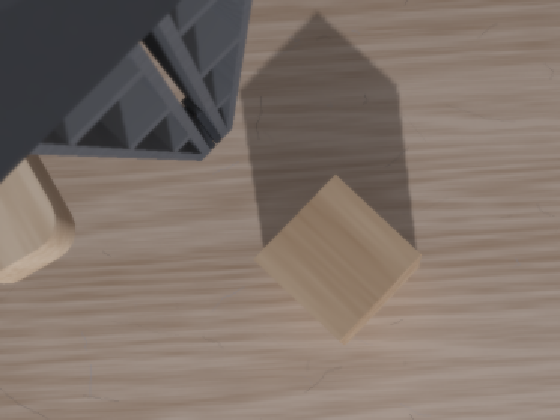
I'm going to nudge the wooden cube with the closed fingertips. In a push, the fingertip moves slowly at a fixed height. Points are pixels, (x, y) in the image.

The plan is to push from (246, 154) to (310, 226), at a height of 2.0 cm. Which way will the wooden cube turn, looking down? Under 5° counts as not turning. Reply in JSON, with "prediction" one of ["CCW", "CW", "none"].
{"prediction": "none"}
